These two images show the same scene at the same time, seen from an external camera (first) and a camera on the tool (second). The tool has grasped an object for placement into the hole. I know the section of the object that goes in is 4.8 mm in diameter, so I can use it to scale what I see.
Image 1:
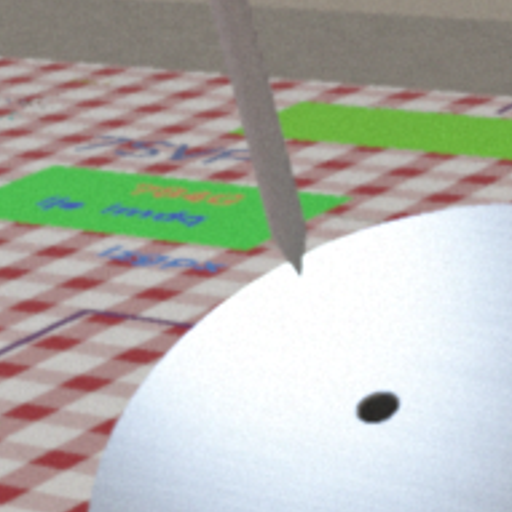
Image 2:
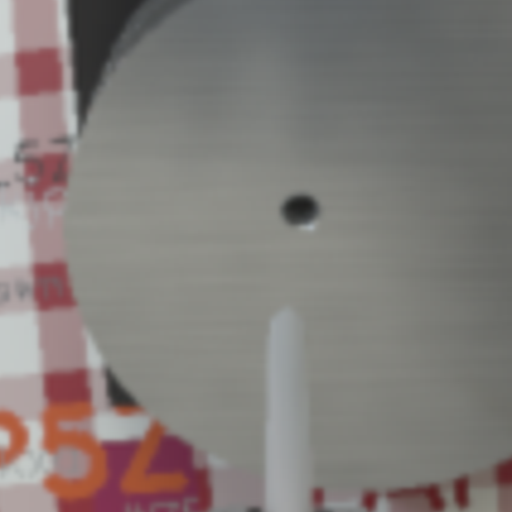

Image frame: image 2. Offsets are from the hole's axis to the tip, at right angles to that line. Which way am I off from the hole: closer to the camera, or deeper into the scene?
Deeper into the scene.

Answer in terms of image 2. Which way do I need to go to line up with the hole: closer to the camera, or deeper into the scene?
Closer to the camera.

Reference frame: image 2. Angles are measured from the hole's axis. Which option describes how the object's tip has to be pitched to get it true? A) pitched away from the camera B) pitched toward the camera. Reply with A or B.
B

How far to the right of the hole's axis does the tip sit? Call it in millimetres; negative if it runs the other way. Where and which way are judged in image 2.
-2.4

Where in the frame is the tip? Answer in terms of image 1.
(300, 276)

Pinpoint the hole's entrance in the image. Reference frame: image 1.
(377, 407)

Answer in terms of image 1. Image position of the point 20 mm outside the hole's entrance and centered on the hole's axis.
(338, 309)

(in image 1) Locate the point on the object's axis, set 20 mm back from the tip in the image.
(268, 154)

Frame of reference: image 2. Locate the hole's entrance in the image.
(300, 212)

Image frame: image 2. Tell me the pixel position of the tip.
(287, 309)

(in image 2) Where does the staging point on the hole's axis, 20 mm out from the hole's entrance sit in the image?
(302, 270)

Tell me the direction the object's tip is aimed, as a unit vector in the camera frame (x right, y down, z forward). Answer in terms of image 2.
[0.00, -0.38, 0.92]

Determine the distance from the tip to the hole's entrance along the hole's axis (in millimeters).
28.0

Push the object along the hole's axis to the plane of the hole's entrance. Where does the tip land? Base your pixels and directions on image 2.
(286, 223)

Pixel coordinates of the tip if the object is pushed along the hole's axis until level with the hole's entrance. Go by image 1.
(356, 413)
